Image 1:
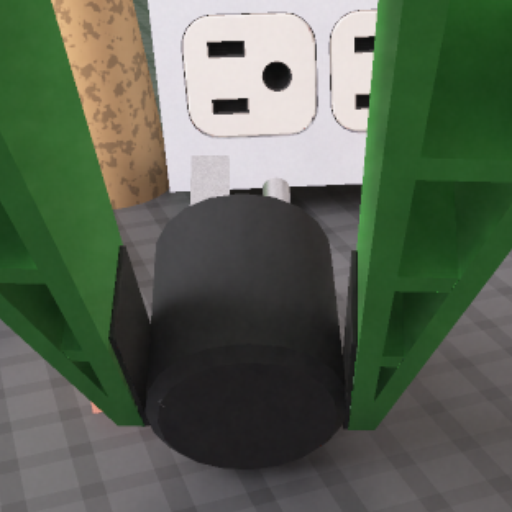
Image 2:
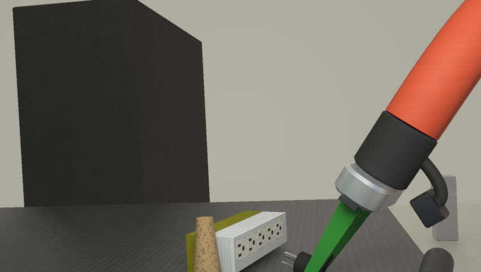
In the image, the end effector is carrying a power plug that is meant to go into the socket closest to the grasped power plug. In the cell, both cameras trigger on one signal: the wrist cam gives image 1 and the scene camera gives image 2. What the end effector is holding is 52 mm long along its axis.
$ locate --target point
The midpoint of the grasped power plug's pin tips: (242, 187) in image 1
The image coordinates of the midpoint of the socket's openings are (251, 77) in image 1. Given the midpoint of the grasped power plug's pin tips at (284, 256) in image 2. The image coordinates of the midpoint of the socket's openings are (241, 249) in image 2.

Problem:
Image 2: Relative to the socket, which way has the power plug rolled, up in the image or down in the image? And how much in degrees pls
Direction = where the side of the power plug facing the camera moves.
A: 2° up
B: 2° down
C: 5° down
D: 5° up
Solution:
A
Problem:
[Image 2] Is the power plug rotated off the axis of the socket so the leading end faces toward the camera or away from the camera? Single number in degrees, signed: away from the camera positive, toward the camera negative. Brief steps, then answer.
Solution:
If it were straight, the power plug would be seen about 69° from end-on
It's seen about 75° from end-on
Its back end leans 75 - 69 = 6° away from the camera, so its leading end points toward the camera
=> -6
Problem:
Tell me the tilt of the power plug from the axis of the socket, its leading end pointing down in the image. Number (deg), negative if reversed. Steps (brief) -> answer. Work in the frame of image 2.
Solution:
Leading end at (284, 256)
30 mm back along its center line: (306, 265)
If it were straight, that would be at (307, 257)
The difference has a component of 7.8 px down in the image
At about 0.84 px/mm, that's 7.8 / 0.84 = 9.3 mm
Its back end leans asin(9.3 / 30) = 18° that way, so its leading end points up in the image
=> -18
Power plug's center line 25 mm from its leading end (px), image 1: (244, 287)
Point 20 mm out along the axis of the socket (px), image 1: (251, 101)
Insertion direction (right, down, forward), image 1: [-0.09, -0.52, 0.85]
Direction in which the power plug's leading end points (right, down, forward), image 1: [-0.08, -0.77, 0.64]
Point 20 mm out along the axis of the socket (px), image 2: (255, 250)
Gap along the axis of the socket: 60.4 mm
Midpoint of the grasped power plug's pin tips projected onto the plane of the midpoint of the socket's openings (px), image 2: (240, 253)
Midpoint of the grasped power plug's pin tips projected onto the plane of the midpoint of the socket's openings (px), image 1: (243, 96)
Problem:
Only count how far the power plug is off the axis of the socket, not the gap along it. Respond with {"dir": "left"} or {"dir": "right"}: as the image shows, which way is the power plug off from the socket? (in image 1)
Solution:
{"dir": "left"}
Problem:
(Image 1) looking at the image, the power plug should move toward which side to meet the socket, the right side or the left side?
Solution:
the right side
